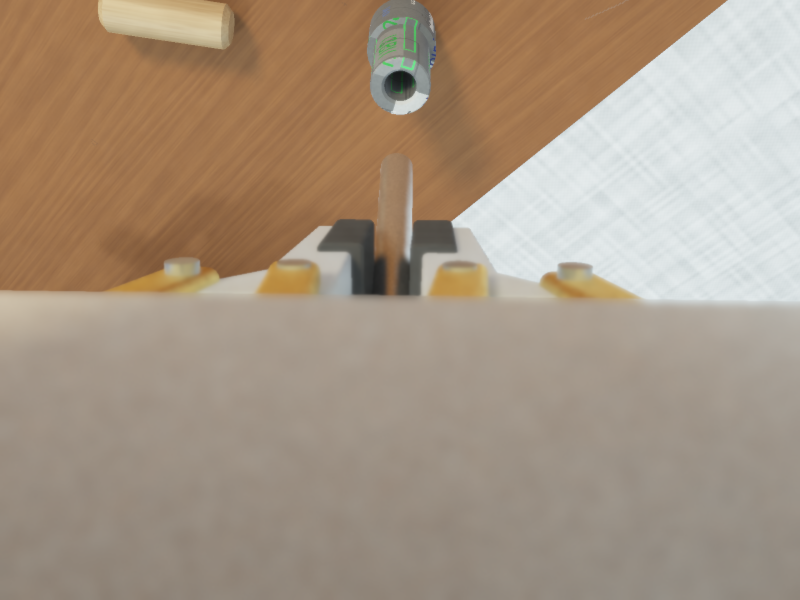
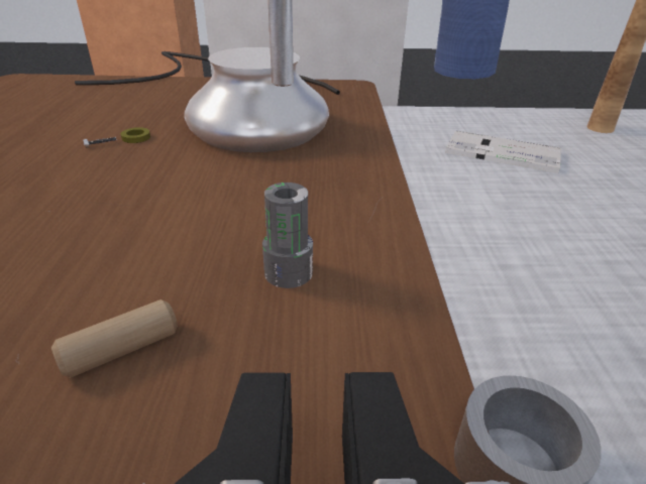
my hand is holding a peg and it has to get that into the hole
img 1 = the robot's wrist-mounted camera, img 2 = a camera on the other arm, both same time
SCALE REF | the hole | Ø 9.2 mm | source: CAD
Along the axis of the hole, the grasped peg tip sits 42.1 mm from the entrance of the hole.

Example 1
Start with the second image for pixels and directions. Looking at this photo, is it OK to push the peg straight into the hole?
Yes. It's lined up and straight, so slide it straight in.
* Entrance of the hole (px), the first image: x=400, y=87
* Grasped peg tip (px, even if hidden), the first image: x=396, y=165
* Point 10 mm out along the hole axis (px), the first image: x=399, y=103
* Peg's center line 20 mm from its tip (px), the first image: x=394, y=213
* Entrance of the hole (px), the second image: x=286, y=192
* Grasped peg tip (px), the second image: x=282, y=83
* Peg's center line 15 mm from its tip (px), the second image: x=281, y=37
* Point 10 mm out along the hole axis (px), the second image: x=285, y=168
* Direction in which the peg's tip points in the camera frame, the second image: [-0.02, 0.82, 0.57]
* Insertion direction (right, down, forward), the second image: [-0.02, 0.82, 0.57]
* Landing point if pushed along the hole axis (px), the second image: x=285, y=192
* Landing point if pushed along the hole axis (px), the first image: x=399, y=87

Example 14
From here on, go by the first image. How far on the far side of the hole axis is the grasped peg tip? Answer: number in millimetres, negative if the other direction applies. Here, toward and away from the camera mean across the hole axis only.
0.0
